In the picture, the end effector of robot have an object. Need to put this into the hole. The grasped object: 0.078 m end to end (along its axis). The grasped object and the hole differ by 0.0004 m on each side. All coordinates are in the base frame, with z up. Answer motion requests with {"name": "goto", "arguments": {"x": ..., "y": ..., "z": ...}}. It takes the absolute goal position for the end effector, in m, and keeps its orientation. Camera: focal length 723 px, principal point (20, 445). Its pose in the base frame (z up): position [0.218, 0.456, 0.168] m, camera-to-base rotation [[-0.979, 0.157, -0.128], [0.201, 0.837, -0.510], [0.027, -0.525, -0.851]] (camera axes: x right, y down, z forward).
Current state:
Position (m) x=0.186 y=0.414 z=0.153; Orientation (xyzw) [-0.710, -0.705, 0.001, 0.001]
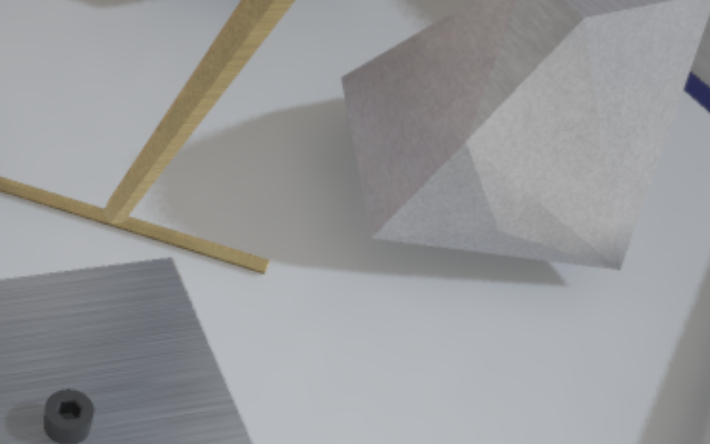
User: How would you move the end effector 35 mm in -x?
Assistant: {"name": "goto", "arguments": {"x": 0.151, "y": 0.414, "z": 0.153}}
